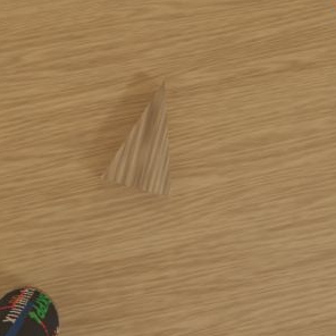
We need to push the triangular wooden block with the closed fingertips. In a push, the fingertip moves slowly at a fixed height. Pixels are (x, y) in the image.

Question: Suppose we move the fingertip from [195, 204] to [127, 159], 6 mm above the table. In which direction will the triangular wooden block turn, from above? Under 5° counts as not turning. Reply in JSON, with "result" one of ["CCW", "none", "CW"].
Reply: {"result": "CW"}
